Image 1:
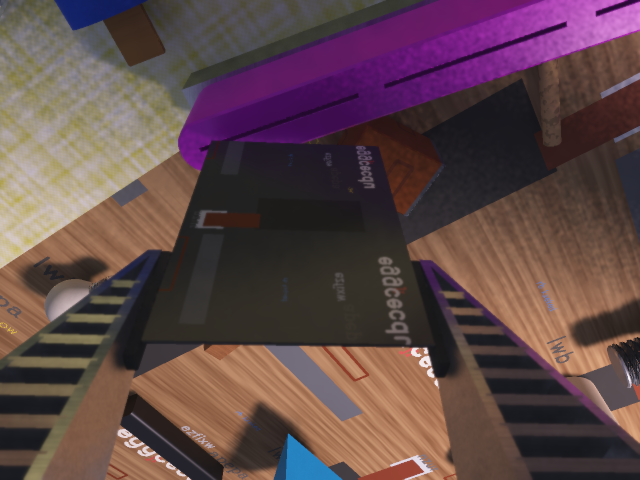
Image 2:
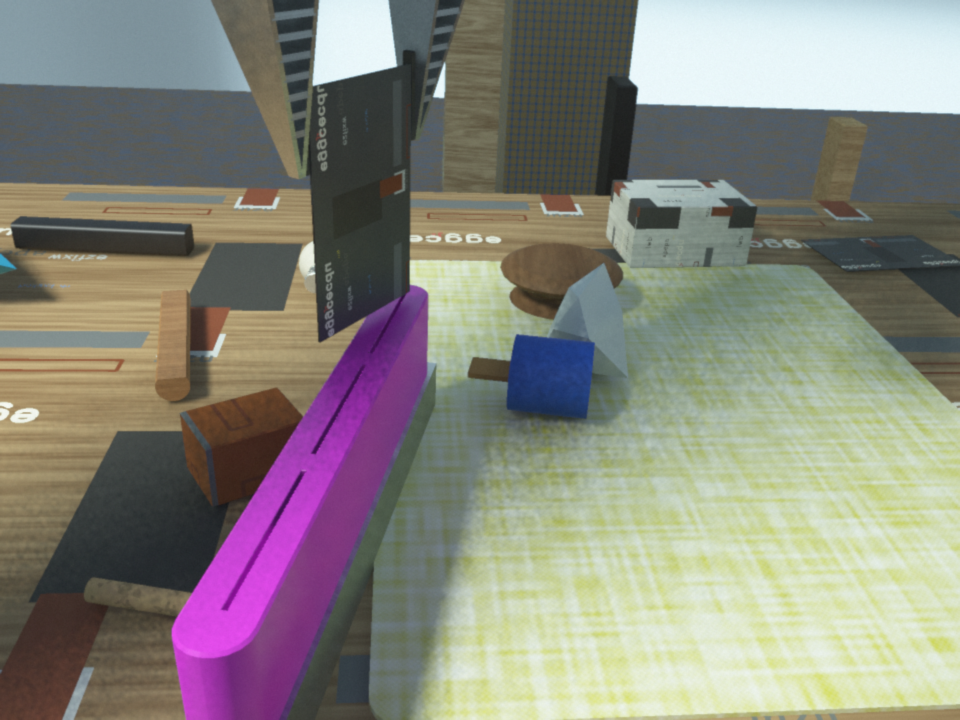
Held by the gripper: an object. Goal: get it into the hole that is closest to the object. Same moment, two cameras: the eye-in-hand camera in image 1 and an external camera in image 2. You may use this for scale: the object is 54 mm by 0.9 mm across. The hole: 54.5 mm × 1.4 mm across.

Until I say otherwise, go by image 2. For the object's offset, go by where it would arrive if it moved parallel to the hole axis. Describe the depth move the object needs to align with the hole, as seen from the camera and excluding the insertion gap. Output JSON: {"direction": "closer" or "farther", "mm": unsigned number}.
{"direction": "farther", "mm": 1.3}
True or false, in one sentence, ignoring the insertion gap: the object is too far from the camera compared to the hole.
False, it is not too far from the camera.
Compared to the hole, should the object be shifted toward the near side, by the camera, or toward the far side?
Toward the far side, 1.3 mm.
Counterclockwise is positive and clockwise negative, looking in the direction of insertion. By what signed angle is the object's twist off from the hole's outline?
-22°
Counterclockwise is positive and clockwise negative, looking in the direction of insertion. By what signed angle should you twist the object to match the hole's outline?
+22°
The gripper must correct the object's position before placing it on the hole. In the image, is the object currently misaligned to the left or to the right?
To the left
